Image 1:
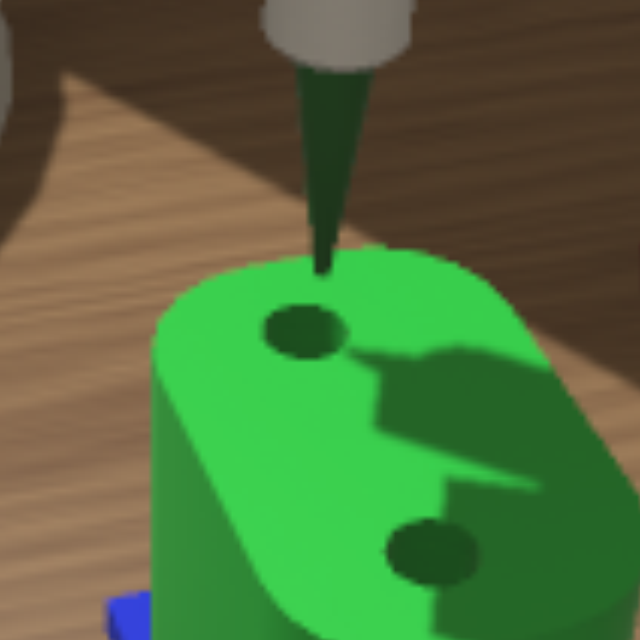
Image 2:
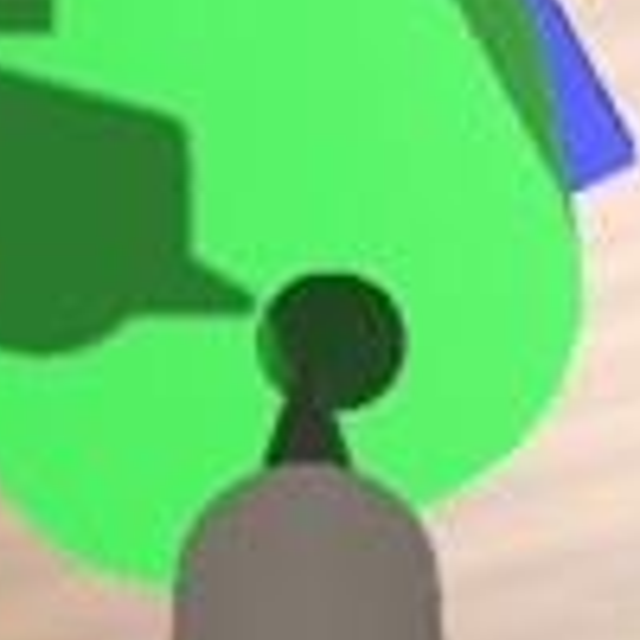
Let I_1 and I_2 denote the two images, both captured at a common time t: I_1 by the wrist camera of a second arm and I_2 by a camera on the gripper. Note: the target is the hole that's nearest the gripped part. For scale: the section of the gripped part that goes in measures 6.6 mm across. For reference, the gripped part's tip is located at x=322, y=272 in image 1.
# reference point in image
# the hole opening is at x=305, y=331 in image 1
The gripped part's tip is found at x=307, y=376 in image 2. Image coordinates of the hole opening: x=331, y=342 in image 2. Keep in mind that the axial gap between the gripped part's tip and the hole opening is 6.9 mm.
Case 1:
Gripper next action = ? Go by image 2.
Swing the gripped part's back end 2.5° closer to the camera, pivoting on its leading end. Shift the gripped part 1 mm right and 1 mm farther from the camera. Then guide it straight in.
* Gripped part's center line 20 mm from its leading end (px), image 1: x=335, y=53
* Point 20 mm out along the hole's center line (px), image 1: x=318, y=128
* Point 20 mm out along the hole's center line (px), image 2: x=330, y=500
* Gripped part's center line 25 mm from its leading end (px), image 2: x=307, y=617
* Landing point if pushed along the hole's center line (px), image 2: x=308, y=325
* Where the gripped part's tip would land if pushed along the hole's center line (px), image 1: x=317, y=339
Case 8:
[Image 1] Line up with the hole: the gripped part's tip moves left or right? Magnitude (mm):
Left, 1 mm
